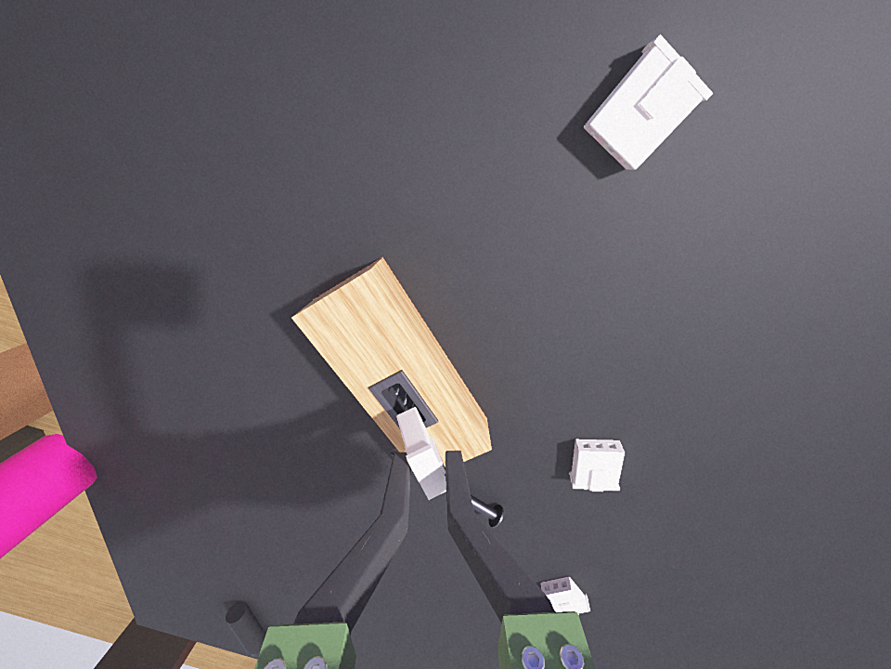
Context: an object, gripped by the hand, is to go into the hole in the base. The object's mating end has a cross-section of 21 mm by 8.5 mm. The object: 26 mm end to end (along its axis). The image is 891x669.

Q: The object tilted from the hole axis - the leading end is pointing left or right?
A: Left
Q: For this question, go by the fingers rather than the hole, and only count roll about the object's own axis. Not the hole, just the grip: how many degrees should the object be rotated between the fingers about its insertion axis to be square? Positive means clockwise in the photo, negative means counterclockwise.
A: 18°
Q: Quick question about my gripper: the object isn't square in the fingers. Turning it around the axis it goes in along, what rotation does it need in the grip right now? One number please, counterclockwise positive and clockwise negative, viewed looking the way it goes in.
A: -18°
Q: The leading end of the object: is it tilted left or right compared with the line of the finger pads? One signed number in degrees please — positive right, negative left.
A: -15
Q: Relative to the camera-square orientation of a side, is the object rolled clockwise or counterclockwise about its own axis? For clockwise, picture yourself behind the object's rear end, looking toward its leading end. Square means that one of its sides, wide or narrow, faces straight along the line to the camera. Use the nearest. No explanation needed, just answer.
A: Counterclockwise
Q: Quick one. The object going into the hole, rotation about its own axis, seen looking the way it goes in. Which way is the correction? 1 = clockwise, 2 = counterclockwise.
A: 2
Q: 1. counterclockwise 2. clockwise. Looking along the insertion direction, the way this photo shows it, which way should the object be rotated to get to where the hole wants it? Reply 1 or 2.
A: 1
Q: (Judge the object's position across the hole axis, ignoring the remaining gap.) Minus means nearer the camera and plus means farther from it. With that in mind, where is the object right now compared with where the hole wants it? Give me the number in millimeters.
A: +8 mm
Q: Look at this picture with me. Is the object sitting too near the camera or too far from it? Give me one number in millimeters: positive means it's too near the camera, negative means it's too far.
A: -8 mm
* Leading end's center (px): (414, 429)
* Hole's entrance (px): (404, 406)
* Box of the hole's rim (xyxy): [380, 382, 427, 429]
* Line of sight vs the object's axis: 41 degrees
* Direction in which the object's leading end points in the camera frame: [-0.29, -0.39, 0.87]
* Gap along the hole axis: 4 mm
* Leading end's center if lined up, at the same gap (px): (402, 411)
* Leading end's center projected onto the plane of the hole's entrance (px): (415, 423)
